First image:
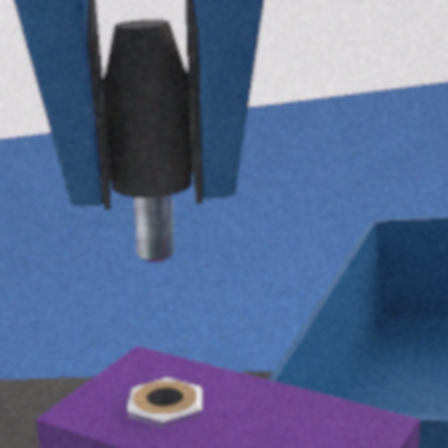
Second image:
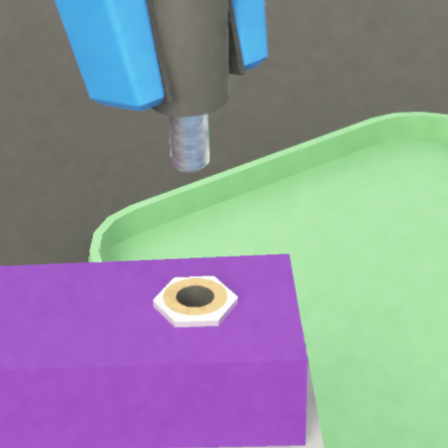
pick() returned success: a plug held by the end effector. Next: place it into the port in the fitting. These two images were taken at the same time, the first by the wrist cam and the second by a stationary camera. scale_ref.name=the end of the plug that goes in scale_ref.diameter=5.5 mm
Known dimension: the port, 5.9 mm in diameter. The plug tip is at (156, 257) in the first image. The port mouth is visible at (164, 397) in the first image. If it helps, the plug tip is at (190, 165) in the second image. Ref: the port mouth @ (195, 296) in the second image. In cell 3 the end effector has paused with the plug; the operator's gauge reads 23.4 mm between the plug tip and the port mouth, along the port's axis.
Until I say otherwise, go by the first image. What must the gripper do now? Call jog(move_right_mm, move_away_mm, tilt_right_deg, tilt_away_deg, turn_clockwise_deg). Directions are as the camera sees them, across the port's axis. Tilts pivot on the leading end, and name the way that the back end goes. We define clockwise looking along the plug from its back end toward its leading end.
jog(-0.1, 0.0, 0, 0, 0)
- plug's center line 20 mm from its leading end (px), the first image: (148, 122)
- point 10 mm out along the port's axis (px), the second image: (193, 242)
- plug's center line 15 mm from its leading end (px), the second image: (187, 71)
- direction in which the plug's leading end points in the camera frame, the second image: [0.12, 0.82, 0.56]
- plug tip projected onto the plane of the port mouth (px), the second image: (194, 296)
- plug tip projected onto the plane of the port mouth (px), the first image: (165, 397)
